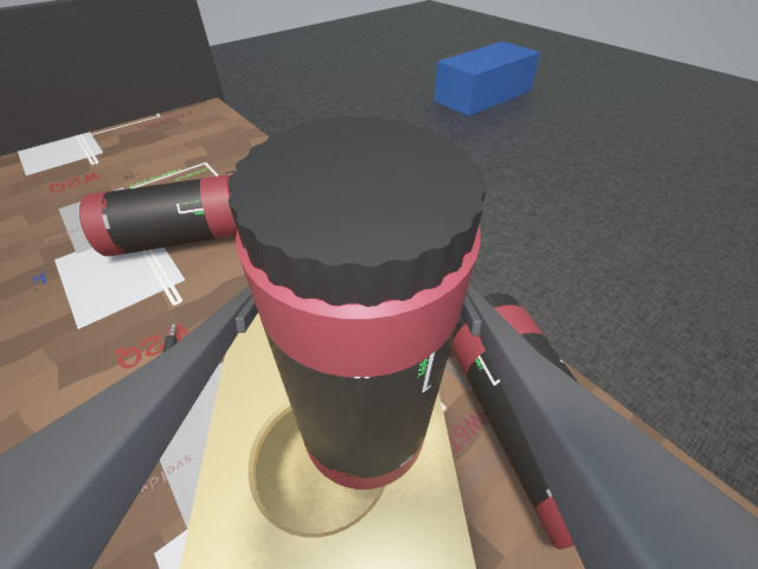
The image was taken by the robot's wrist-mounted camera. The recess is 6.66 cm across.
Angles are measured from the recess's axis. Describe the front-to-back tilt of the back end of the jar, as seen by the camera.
Leaning toward the camera

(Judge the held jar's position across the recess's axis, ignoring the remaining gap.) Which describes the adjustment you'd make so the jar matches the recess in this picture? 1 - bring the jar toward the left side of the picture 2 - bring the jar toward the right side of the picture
1

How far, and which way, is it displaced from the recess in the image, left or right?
24.2 mm right

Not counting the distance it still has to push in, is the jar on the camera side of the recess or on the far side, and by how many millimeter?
On the far side, 8.2 mm.
